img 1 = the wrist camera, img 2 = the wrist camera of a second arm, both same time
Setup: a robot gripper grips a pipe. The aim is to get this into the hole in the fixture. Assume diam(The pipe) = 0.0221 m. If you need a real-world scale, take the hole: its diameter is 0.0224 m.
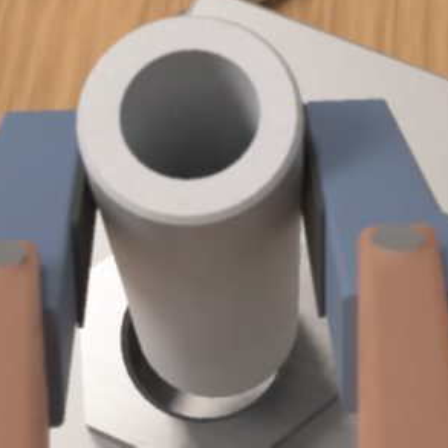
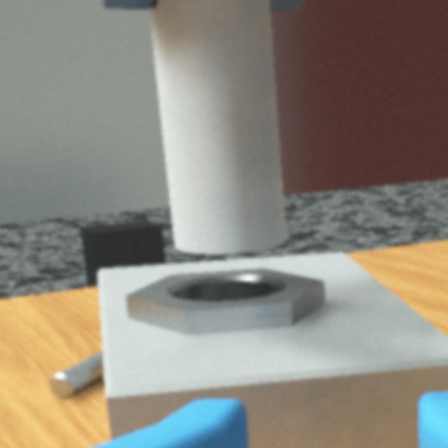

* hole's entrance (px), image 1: (206, 334)
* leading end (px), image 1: (217, 314)
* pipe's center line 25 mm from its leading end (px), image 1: (209, 254)
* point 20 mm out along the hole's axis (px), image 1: (203, 289)
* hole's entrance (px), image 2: (227, 287)
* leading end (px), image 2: (230, 242)
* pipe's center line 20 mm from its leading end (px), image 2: (221, 138)
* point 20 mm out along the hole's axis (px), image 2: (219, 187)
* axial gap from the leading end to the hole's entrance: 9.0 mm
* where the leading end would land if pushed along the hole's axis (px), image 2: (234, 286)
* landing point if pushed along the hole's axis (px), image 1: (218, 333)
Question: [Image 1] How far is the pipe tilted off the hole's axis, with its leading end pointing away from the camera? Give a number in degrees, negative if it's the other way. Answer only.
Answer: 1
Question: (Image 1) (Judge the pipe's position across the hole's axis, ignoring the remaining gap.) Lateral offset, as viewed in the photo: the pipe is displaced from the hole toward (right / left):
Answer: Right
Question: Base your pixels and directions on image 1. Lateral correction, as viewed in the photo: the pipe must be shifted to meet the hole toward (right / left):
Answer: Left
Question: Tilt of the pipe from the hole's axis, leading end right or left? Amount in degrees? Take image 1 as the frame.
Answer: 1 degree right
